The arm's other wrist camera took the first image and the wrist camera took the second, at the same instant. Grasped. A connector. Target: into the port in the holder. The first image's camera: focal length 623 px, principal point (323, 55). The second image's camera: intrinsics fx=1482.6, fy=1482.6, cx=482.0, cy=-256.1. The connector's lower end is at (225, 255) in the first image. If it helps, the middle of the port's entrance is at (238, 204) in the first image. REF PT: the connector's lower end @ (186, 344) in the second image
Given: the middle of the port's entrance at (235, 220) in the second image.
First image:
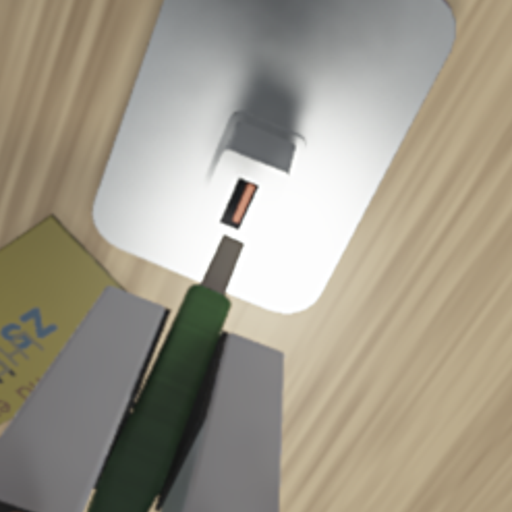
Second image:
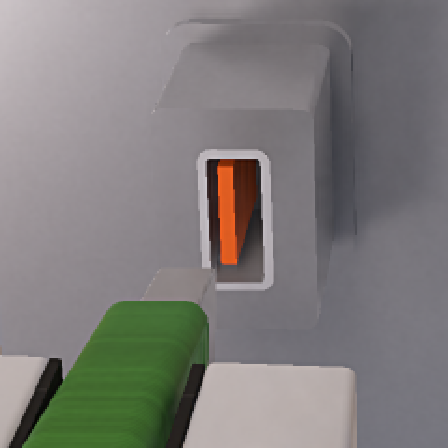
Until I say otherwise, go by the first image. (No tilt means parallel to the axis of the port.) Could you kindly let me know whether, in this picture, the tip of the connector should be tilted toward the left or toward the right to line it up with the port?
The tip should be tilted toward the left.

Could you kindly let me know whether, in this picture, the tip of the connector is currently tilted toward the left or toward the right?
The tip is tilted toward the right.

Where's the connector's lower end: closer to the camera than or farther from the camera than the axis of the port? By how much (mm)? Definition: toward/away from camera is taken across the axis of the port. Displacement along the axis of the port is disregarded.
Closer, 0.4 mm

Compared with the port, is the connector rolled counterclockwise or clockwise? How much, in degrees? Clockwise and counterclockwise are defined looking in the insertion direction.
Clockwise, 0.5 deg

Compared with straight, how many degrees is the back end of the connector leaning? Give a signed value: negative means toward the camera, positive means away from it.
+14.4°

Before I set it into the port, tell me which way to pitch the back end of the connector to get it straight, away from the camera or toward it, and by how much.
Toward the camera by 14.4°

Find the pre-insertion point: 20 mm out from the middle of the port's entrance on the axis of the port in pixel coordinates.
(215, 268)

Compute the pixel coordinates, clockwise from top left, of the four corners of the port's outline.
(238, 176), (260, 185), (239, 231), (217, 222)

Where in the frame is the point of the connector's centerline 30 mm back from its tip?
(153, 425)

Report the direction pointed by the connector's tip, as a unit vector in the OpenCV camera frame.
[0.21, -0.52, 0.83]

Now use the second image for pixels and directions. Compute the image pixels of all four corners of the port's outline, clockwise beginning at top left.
(205, 157), (260, 158), (265, 282), (211, 282)

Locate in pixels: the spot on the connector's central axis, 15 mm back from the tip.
(147, 431)

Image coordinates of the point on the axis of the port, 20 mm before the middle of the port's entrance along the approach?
(189, 367)

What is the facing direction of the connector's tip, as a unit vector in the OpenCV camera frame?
[-0.02, 0.01, 1.00]

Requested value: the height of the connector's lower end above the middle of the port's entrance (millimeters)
16.6 mm

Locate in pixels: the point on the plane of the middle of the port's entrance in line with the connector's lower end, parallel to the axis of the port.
(224, 225)

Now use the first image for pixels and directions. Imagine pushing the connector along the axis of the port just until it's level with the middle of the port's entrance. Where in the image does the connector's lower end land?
(244, 204)

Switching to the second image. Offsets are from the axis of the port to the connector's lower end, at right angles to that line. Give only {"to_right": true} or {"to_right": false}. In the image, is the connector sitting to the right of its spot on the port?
{"to_right": false}

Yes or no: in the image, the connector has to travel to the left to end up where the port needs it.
No
